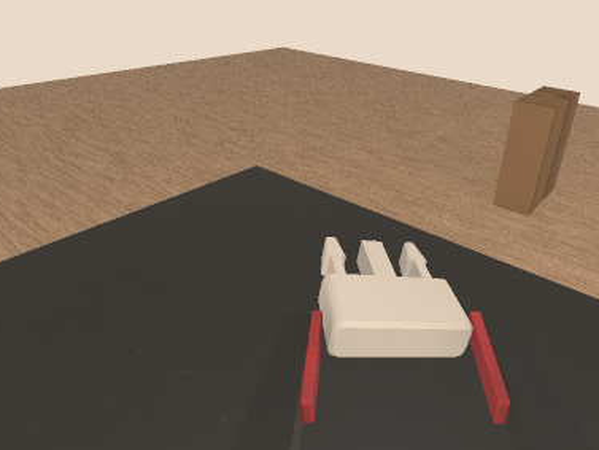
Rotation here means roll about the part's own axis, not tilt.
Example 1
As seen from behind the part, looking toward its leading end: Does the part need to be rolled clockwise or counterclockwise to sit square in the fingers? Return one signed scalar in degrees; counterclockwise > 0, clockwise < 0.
12.0
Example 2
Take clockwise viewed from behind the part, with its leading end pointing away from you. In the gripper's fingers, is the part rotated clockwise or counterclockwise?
clockwise
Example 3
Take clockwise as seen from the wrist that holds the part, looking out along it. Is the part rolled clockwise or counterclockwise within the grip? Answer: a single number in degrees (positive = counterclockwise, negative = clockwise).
-12.0
